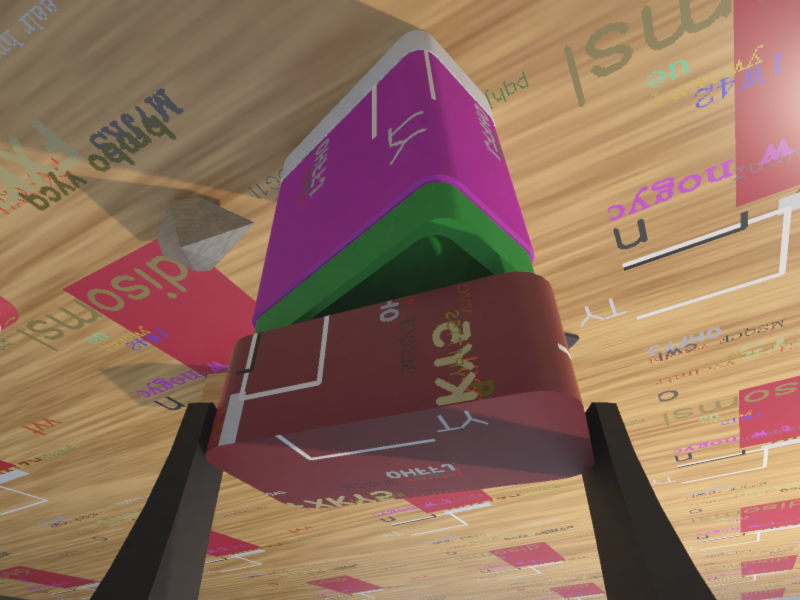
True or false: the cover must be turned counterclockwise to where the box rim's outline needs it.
True

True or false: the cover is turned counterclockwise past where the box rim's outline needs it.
False

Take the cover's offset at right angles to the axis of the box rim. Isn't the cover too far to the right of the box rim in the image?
Yes

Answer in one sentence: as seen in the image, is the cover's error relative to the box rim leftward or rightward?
Its error is rightward.

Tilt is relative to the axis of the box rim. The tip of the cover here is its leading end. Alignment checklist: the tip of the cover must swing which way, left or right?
left

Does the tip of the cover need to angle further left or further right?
Further left

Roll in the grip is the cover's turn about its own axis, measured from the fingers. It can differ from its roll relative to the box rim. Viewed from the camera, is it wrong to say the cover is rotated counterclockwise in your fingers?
No

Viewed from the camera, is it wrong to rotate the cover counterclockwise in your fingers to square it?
Yes

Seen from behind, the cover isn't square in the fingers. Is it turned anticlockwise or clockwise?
anticlockwise

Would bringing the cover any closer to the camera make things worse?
No

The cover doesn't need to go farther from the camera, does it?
No, it doesn't.

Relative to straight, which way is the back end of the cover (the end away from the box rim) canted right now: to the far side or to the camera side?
Far side

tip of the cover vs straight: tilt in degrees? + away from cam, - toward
-2°
